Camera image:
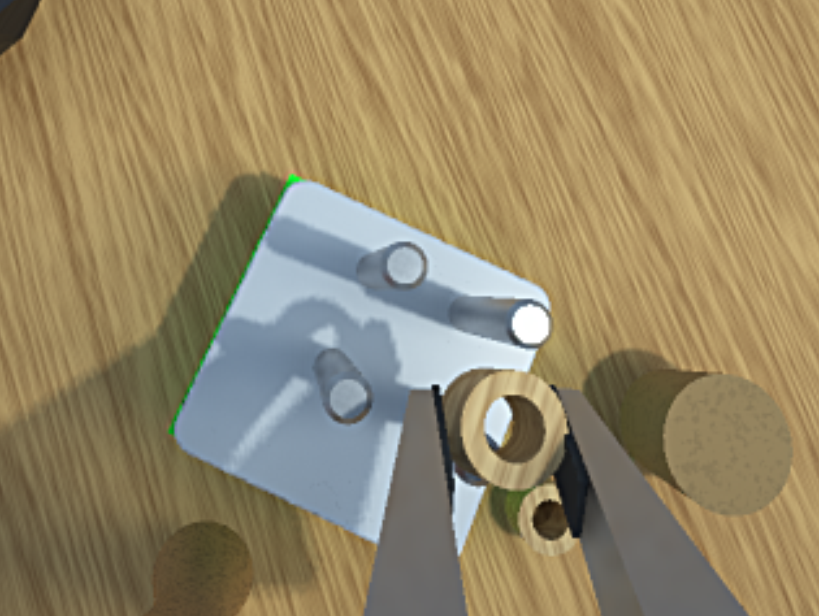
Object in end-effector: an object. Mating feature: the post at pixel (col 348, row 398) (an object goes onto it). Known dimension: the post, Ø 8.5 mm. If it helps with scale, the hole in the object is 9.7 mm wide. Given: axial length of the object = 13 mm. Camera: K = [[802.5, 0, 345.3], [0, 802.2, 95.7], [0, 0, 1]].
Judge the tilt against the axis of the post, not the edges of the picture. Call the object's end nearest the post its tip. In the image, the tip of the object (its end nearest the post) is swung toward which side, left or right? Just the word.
left

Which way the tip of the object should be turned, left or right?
It should be turned to the right.

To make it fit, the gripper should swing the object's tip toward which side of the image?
Right

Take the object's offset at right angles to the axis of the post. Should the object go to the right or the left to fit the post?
It should go to the left.

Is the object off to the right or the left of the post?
It's off to the right.

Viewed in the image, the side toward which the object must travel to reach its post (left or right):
Left

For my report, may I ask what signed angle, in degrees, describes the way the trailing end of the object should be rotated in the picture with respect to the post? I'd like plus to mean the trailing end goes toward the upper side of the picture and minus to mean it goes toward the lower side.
-4°

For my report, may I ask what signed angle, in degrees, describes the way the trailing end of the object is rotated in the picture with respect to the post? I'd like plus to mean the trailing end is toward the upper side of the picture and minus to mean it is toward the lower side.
+4°

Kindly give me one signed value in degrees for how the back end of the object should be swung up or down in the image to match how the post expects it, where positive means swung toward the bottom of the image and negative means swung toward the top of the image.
+4°

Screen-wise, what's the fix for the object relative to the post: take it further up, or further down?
Take it further up on the screen.

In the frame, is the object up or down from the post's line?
It's down from the line in the frame.
